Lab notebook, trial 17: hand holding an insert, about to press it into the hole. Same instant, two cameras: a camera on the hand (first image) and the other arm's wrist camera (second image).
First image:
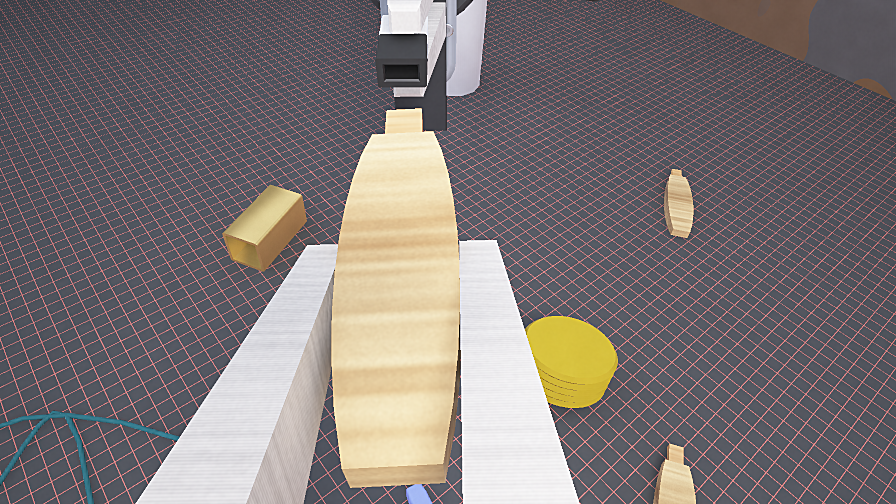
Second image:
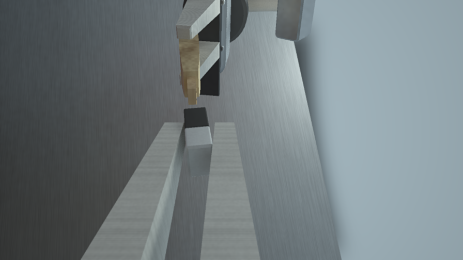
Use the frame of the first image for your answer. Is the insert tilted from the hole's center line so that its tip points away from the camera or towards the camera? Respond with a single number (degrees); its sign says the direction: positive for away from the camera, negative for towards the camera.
1
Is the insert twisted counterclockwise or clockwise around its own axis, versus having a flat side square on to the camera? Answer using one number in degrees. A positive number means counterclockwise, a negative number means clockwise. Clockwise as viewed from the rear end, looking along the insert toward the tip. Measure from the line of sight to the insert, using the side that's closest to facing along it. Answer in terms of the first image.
7
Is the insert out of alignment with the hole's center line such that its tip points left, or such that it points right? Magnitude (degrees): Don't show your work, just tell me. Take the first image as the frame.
left, 2 degrees
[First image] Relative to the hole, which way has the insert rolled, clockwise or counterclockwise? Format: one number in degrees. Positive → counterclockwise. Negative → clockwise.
2
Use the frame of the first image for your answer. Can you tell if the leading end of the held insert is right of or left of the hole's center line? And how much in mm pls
right, 1.8 mm
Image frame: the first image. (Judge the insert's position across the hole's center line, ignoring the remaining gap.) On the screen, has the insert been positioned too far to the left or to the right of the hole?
It has been positioned too far to the right.
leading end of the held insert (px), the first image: [404, 115]
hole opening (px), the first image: [401, 73]
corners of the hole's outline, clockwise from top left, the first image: [384, 66], [417, 66], [418, 79], [385, 80]
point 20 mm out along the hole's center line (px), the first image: [397, 119]
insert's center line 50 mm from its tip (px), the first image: [400, 277]
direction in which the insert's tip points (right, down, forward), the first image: [-0.04, -0.74, 0.68]
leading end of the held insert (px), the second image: [192, 96]
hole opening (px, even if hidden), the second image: [195, 122]
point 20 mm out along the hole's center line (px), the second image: [193, 98]
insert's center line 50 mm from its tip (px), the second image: [189, 53]
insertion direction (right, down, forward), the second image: [0.16, 0.55, -0.82]
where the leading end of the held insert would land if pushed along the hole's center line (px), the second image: [194, 118]
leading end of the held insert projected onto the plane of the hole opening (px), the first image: [408, 74]
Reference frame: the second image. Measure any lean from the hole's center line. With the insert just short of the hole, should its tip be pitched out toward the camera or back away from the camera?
Out toward the camera
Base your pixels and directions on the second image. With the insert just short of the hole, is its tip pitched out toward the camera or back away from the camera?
Back away from the camera
